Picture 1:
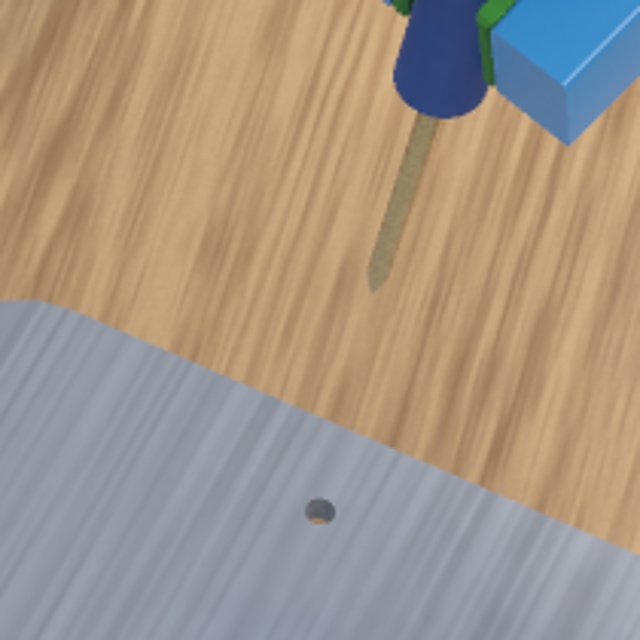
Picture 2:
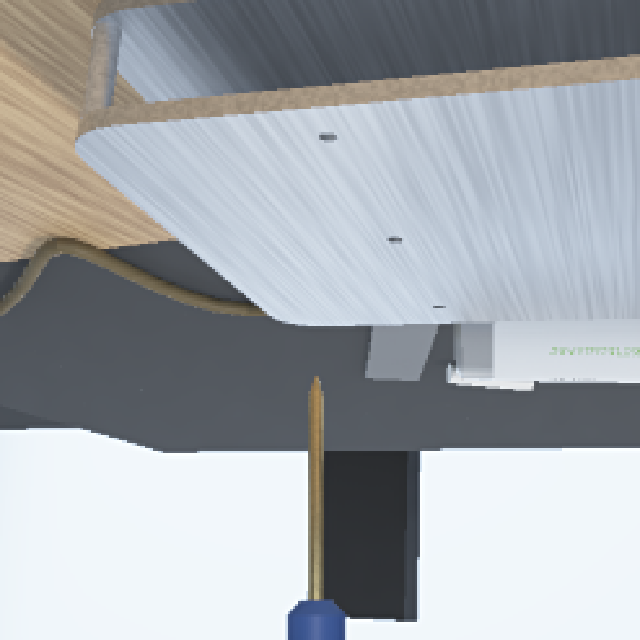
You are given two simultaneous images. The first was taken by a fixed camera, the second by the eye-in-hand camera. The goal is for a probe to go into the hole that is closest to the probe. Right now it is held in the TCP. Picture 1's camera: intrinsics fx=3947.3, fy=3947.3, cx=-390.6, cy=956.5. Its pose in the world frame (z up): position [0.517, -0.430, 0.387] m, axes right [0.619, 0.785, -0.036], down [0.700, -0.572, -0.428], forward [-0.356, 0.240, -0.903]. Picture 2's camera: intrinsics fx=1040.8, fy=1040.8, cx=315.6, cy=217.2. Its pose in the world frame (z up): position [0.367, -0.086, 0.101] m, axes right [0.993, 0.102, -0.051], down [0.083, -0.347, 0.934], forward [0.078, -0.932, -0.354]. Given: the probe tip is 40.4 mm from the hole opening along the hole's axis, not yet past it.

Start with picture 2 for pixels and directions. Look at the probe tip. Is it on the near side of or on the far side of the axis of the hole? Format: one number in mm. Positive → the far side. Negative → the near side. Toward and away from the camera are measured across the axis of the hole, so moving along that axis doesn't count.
0.2

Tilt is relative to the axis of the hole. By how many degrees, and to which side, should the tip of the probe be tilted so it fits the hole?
3° to the right

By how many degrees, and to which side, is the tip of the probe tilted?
3° to the left
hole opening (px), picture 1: (319,511)
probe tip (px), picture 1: (371,292)
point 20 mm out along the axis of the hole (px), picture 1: (344,407)
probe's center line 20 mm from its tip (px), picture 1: (410,172)
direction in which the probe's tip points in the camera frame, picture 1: [0.00, 0.40, 0.92]
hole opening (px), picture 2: (327,137)
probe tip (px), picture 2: (316,375)
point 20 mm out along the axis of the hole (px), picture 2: (322,249)
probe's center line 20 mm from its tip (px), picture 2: (316,509)
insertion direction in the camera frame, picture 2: [0.05, -0.93, 0.35]
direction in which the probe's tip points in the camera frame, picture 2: [0.00, -0.93, 0.36]
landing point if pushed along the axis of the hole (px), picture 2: (328,137)
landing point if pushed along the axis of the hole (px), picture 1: (319,513)

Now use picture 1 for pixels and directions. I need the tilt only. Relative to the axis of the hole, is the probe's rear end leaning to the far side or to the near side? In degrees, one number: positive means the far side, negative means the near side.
-1

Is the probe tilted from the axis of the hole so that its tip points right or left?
left

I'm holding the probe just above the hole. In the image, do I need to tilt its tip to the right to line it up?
Yes

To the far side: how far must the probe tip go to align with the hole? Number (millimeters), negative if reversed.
0.2
